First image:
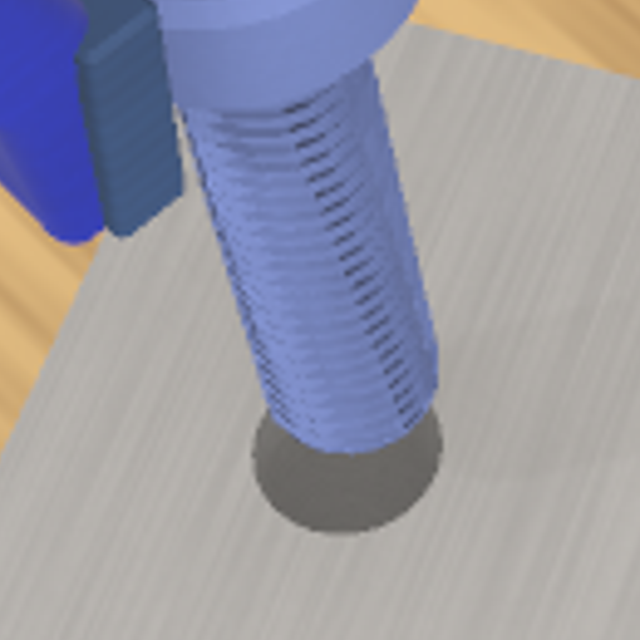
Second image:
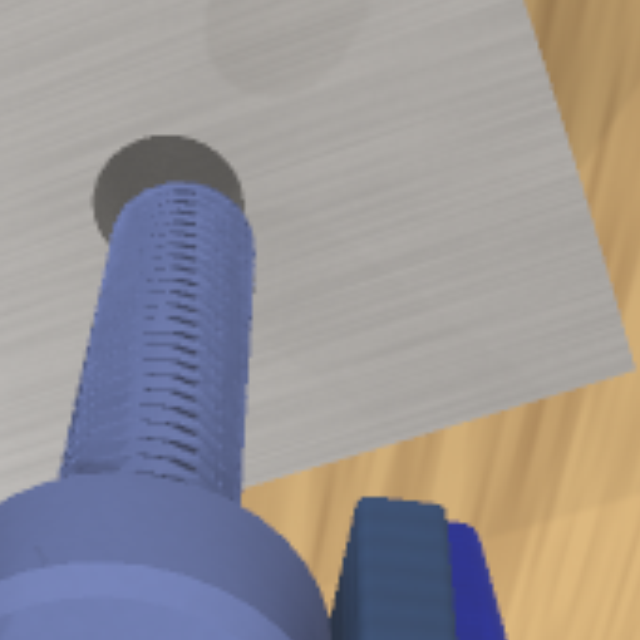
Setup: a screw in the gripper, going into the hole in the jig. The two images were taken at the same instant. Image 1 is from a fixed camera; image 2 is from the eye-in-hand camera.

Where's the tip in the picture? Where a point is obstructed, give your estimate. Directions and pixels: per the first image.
x=352, y=378

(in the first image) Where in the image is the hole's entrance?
x=347, y=448

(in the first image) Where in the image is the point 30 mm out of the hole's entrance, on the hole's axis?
x=290, y=215

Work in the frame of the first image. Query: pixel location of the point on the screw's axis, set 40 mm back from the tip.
x=265, y=46

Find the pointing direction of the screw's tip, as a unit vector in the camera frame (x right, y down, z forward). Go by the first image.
[0.09, 0.57, 0.82]

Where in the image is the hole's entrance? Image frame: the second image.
x=168, y=205

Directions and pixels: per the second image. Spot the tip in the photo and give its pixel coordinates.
x=183, y=245

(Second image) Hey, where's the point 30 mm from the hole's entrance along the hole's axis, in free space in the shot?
x=145, y=383

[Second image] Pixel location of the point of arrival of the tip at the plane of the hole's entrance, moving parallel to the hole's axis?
x=187, y=207

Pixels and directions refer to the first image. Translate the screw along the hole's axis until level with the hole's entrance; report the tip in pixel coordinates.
x=365, y=432

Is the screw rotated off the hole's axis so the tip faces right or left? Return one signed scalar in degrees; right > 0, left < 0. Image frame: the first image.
1

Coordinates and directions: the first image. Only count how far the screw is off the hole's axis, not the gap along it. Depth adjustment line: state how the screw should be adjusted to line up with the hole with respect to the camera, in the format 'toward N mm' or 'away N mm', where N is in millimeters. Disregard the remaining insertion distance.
toward 0.8 mm

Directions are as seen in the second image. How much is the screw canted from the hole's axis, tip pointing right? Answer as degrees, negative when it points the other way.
1

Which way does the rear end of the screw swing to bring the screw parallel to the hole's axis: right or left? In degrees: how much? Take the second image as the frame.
right, 1 degree

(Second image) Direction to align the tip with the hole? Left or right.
left

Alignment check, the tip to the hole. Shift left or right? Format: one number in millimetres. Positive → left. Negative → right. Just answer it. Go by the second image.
1.7
